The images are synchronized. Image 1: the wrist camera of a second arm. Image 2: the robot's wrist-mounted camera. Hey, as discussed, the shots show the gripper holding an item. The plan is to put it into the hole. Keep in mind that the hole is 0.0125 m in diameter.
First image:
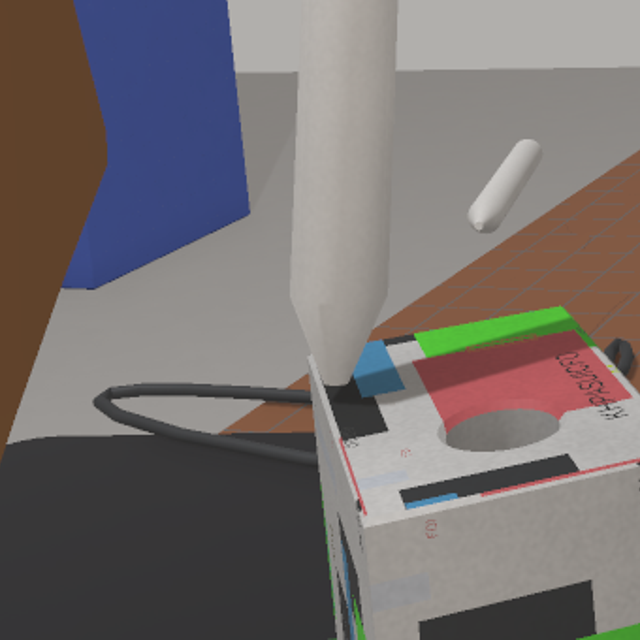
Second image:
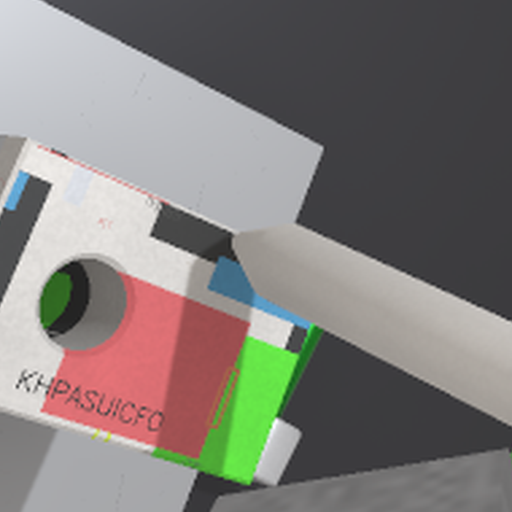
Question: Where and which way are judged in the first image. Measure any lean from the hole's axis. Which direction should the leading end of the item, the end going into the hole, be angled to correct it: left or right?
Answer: right
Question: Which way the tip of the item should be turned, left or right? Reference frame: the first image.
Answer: It should be turned to the right.
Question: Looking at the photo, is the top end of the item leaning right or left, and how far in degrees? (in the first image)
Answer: Right, 8°
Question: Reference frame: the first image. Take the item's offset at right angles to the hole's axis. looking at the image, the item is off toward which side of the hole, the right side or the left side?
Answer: the left side
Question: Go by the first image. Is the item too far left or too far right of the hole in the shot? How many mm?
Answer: Left, 17.8 mm
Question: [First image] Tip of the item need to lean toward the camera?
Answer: No
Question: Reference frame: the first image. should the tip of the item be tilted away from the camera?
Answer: yes
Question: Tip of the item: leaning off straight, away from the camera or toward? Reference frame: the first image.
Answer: Toward
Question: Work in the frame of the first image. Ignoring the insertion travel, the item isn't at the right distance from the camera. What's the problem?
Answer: It's too far from the camera.
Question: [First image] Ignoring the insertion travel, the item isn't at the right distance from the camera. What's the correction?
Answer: Bring it closer to the camera.
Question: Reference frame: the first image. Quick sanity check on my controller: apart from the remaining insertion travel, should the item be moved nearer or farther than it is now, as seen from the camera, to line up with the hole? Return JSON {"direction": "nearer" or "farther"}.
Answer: {"direction": "nearer"}
